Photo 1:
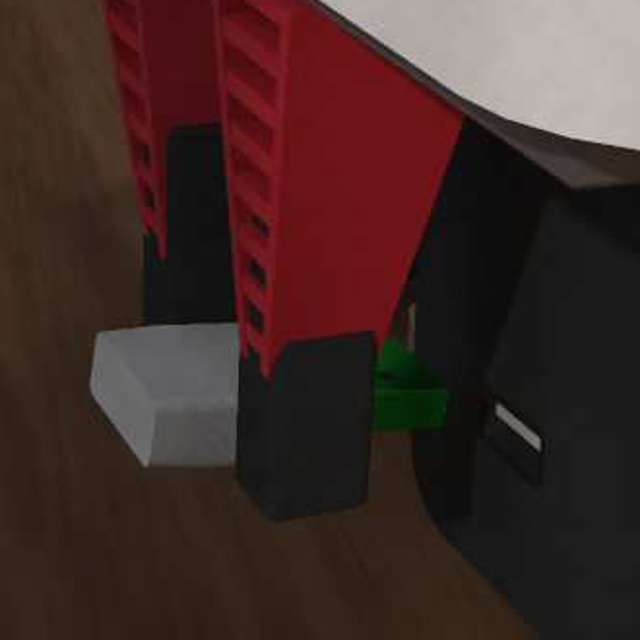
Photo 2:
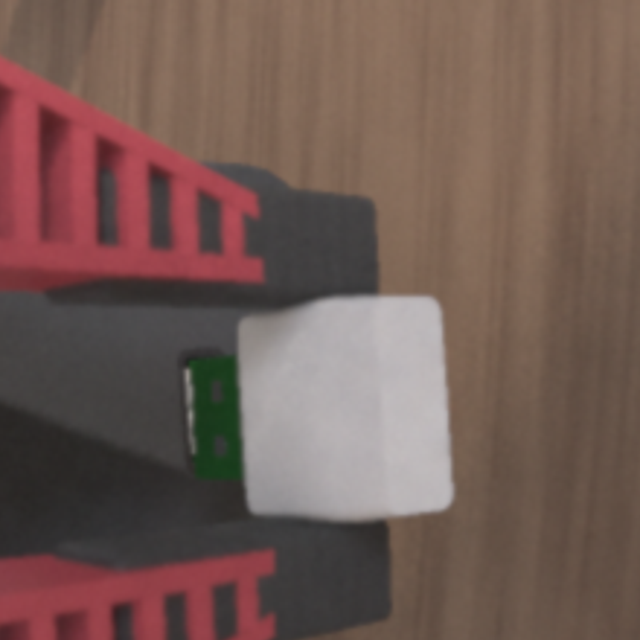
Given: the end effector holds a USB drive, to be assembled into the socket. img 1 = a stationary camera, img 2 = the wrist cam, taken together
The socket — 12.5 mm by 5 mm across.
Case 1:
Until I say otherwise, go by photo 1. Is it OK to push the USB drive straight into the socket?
No. Swing the USB drive's tail end 5° toward the bottom of the picture and 5° to the far side, pivoting on its tip. Turn it 3° counterclockwise, as seen from its tail end. Shift the USB drive 7 mm toward the bottom of the picture and 3 mm to the far side. Then guide it straight in.
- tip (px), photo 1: (420,382)
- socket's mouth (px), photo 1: (510,435)
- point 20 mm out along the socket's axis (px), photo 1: (338,465)
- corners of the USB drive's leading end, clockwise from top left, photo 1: (397,338), (451,387), (443,428), (390,377)
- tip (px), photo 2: (209,419)
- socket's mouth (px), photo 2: (205,410)
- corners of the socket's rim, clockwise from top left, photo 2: (184,357), (218,354), (227,462), (192,467)
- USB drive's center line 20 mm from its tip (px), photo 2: (323,411)
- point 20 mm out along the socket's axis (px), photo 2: (324,407)
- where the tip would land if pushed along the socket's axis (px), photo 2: (150,419)
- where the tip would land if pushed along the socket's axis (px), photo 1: (513,367)
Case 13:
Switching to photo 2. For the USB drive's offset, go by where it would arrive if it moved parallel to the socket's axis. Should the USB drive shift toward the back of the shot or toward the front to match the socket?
Toward the back
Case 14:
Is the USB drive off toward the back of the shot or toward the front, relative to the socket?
Toward the front
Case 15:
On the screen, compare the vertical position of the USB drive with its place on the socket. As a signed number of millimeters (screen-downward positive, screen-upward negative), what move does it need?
-1 mm
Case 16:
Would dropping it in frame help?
No
